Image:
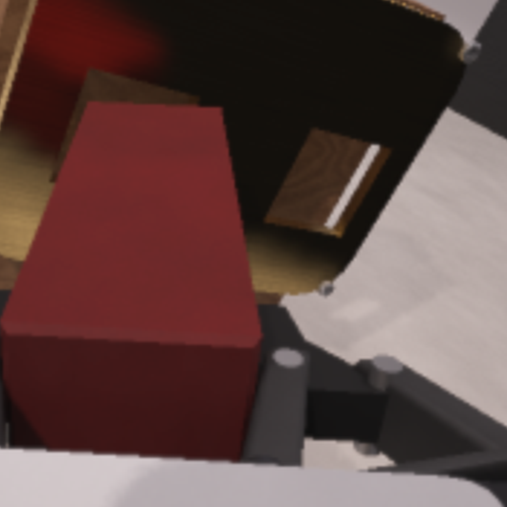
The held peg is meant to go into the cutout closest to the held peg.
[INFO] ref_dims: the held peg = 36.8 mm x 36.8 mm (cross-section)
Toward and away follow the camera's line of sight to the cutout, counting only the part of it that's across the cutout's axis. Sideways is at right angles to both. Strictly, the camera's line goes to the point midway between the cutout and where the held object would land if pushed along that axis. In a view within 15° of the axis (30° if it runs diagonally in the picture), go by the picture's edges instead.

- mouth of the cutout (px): x=124, y=139
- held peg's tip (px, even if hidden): x=151, y=165
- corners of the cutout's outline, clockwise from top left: x=89, y=67, x=200, y=97, x=154, y=201, x=48, y=182
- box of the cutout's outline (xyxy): [48, 67, 200, 201]
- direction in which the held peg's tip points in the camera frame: [0.06, -0.47, 0.88]
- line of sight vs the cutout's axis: 32.8 degrees
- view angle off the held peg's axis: 20.4 degrees
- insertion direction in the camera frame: [-0.32, -0.58, 0.75]
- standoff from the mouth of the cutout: 16.4 mm
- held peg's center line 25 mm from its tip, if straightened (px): x=184, y=210
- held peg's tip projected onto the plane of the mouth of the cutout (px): x=133, y=140

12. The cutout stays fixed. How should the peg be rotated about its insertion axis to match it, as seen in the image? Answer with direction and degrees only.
clockwise 19.2 degrees

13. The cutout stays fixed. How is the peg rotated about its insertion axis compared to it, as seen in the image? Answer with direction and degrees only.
counterclockwise 19.2 degrees

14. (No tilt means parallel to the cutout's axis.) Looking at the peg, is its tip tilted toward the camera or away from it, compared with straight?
away

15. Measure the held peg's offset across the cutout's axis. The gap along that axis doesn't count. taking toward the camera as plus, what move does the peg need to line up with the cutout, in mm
+2.1 mm

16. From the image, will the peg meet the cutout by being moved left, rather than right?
Yes

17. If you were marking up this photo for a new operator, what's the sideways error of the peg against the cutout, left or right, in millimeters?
Right, 2.1 mm

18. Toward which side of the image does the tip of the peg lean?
Right

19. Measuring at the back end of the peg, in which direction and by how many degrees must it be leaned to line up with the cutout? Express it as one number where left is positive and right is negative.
-13.5°
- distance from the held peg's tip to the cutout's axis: 3.0 mm
